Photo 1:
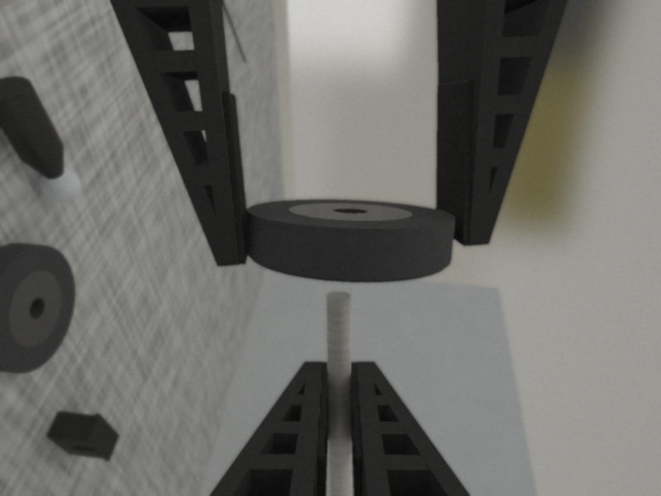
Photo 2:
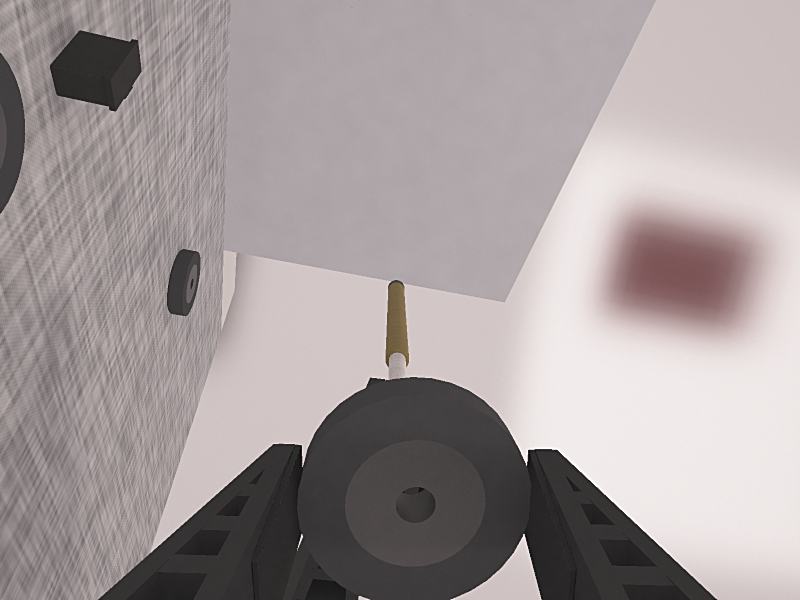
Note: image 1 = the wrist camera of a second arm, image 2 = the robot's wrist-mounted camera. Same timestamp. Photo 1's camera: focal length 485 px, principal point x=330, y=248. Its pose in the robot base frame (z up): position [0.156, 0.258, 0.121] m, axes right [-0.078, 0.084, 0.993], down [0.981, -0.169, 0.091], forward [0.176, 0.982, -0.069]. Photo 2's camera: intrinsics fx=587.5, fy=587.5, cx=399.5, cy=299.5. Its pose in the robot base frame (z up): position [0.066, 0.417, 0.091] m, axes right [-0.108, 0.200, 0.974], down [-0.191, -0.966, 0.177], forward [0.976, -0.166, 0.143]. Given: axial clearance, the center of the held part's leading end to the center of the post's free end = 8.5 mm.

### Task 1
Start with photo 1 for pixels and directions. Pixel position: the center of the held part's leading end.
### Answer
x=348, y=255
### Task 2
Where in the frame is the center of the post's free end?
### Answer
x=338, y=295
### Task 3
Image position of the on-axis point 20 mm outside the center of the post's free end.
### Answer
x=337, y=205
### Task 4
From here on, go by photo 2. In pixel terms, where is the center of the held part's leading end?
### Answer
x=411, y=477
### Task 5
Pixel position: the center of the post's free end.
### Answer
x=398, y=464
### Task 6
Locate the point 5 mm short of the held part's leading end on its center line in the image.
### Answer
x=413, y=491
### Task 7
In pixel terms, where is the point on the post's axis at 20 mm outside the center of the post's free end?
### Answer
x=399, y=520
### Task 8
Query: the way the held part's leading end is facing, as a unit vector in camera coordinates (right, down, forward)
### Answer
[-0.06, -0.22, 0.97]
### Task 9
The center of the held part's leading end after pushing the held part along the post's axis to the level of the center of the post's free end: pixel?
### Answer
x=410, y=456
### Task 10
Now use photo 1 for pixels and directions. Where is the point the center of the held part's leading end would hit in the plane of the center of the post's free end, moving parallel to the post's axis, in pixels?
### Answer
x=348, y=291
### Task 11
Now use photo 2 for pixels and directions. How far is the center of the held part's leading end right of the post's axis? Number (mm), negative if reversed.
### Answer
+2.6
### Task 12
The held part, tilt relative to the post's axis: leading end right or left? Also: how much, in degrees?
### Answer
left, 3°
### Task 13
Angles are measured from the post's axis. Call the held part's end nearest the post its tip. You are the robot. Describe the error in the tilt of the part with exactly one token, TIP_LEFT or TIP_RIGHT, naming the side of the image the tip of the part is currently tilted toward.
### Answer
TIP_LEFT
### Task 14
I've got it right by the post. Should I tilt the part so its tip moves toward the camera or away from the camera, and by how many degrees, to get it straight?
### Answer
Tip toward the camera, 2°
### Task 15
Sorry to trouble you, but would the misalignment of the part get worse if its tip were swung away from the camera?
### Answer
Yes
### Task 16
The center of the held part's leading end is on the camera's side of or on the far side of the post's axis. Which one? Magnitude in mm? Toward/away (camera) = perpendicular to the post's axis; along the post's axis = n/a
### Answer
camera's side, 1.8 mm
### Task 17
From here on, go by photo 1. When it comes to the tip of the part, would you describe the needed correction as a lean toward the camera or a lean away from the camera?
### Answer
Away
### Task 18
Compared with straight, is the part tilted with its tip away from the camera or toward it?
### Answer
It's tilted with its tip toward the camera.
